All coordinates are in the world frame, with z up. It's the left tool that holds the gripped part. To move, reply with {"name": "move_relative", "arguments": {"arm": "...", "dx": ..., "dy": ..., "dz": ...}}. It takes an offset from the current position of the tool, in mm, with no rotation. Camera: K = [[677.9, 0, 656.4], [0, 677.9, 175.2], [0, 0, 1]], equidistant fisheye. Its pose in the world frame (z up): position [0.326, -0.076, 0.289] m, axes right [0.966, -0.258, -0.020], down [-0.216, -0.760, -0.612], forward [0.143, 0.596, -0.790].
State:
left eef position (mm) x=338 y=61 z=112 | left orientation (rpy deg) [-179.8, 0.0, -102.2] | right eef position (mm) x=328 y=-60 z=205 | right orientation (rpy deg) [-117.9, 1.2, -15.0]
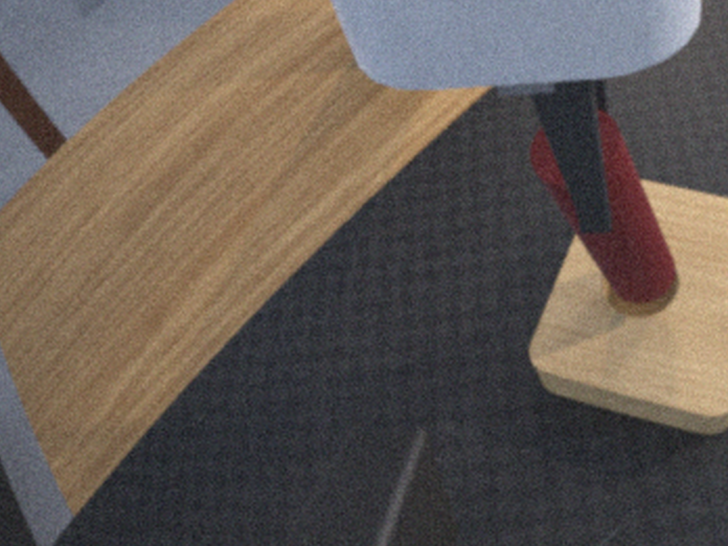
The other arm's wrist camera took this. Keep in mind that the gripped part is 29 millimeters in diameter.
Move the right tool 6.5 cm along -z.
{"name": "move_relative", "arguments": {"arm": "right", "dx": 0, "dy": 0, "dz": -65}}
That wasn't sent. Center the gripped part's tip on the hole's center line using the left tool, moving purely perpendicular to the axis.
{"name": "move_relative", "arguments": {"arm": "left", "dx": -1, "dy": 2, "dz": 0}}
